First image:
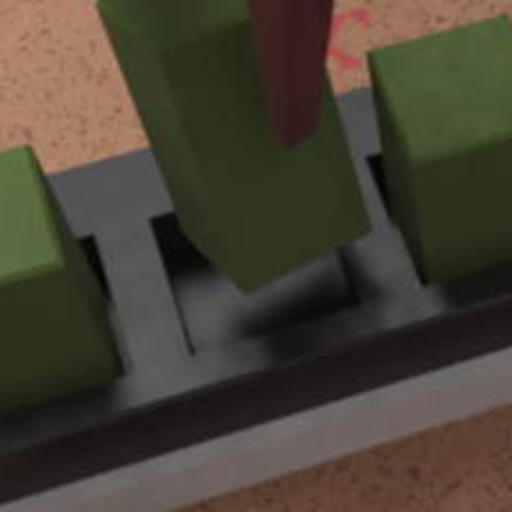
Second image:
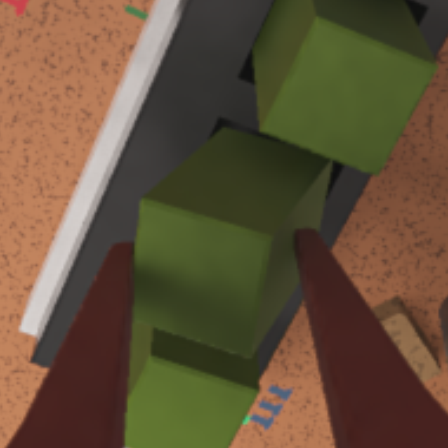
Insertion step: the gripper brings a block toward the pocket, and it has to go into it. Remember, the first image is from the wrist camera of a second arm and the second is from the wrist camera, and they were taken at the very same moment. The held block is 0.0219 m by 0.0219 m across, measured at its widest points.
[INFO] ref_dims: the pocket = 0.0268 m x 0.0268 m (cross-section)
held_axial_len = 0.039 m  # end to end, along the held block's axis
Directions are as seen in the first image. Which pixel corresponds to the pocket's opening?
(253,261)
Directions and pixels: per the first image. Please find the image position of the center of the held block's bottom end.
(278,236)
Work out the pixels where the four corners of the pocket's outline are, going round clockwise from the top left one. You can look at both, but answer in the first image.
(148,218), (312,171), (362,305), (191,356)
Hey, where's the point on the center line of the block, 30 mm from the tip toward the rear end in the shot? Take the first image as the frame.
(217,55)
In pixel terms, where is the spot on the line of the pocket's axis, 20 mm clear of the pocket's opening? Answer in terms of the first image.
(228,180)
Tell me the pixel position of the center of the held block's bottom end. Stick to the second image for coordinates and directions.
(269,193)
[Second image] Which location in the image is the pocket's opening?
(254,196)
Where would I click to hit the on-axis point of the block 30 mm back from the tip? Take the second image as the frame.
(214,257)
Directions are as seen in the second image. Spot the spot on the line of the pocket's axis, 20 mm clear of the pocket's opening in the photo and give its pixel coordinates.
(258,251)
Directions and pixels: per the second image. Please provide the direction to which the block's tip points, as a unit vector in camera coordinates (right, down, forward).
[0.31, -0.26, 0.91]
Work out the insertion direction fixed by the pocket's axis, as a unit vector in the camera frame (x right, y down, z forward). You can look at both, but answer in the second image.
[-0.04, -0.40, 0.91]
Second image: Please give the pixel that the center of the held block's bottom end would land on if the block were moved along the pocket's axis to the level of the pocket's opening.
(268,179)
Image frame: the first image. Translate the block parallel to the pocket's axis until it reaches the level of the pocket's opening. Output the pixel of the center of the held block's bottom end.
(284,257)
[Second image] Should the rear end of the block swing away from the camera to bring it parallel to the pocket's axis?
yes
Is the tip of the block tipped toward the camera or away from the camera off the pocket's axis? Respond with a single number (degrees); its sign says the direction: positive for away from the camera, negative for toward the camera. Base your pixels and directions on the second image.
9
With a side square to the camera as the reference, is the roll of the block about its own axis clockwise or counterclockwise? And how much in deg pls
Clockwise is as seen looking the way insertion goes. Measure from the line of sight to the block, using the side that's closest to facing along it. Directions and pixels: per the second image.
counterclockwise, 28 degrees
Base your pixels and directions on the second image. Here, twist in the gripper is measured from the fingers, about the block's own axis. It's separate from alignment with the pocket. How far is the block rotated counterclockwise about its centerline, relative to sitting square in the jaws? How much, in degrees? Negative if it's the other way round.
-13
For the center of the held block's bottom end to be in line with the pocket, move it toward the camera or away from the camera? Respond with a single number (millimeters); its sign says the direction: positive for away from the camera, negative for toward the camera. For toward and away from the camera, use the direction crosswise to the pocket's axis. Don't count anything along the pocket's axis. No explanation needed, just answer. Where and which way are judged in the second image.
3.6
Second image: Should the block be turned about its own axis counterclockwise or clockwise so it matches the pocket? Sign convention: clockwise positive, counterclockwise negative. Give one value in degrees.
16
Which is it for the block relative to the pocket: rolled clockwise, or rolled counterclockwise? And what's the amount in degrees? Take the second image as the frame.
counterclockwise, 16 degrees
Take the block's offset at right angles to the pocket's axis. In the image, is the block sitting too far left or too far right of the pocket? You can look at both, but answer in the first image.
Right
